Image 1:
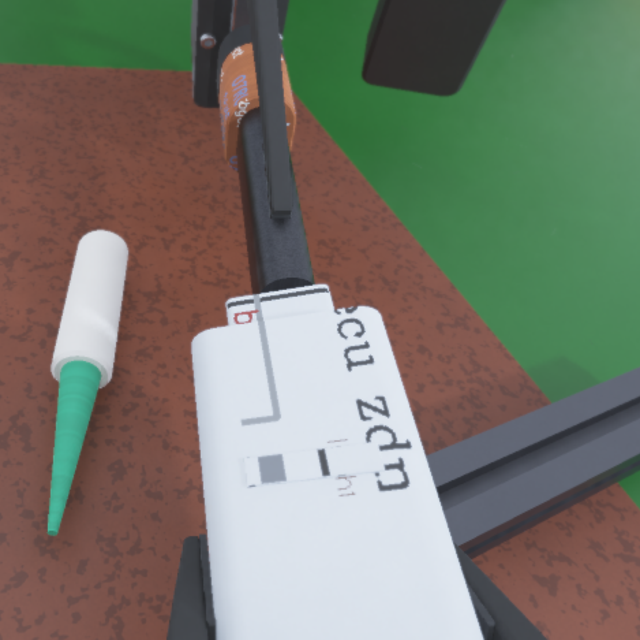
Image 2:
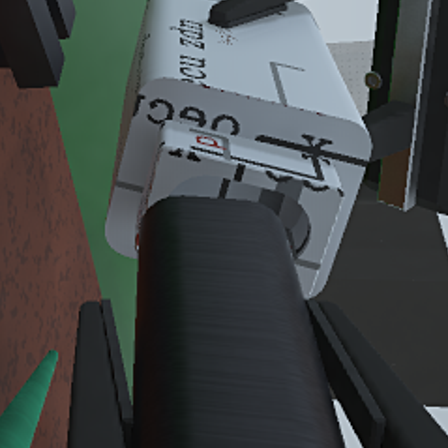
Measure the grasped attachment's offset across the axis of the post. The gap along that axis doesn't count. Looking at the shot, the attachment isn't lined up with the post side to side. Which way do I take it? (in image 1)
Right

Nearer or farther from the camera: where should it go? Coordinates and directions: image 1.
farther

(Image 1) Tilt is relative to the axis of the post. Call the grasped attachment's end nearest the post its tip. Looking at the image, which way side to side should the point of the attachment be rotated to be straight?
Right

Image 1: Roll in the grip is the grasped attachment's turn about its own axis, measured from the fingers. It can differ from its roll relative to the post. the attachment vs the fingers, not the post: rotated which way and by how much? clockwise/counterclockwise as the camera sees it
counterclockwise, 11°

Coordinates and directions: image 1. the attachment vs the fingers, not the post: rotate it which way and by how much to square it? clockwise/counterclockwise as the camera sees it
clockwise, 11°

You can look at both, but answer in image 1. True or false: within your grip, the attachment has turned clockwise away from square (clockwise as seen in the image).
False

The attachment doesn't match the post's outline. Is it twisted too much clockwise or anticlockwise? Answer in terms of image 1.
anticlockwise

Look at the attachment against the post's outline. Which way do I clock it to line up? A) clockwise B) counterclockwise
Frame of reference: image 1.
A

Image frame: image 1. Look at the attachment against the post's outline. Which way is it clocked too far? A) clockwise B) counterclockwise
B
